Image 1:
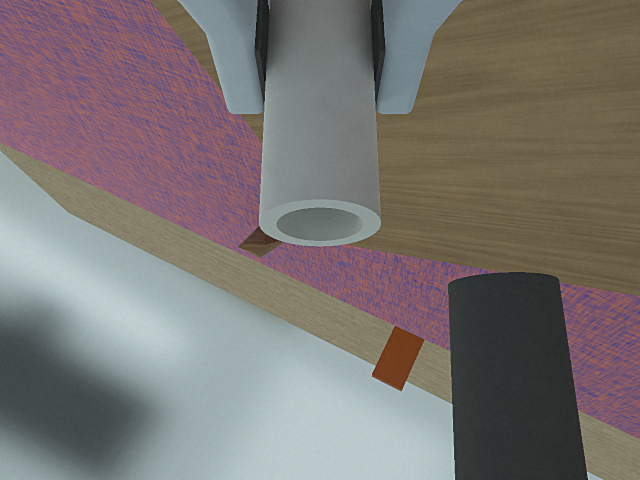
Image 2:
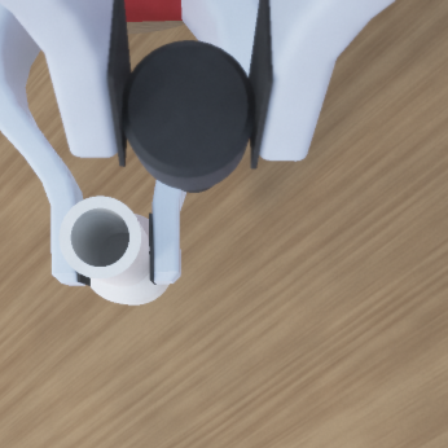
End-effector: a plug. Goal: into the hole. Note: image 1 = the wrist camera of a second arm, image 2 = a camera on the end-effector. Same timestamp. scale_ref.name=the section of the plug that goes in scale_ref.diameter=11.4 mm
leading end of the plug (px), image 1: (501, 283)
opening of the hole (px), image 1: (320, 225)
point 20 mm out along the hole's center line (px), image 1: (320, 381)
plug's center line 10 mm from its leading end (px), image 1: (510, 384)
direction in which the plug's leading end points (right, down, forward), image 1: [0.02, -0.96, 0.28]
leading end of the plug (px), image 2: (194, 162)
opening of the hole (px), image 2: (100, 237)
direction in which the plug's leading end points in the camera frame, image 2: [0.05, -0.07, 1.00]
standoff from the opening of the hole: 11 mm
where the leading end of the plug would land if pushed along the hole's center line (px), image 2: (194, 176)
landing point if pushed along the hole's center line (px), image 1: (488, 185)
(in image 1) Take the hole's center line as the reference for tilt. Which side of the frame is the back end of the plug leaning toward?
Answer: Left
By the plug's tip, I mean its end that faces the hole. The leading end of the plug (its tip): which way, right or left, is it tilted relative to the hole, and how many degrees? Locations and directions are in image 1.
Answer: Right, 1.8°
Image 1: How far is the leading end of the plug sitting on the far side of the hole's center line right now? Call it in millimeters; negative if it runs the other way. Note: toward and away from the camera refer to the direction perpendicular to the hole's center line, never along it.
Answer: -8
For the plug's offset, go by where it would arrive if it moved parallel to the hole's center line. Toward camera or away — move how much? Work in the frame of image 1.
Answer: 8 mm away from the camera.
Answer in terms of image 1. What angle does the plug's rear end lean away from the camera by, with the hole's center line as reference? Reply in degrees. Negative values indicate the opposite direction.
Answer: 4.0
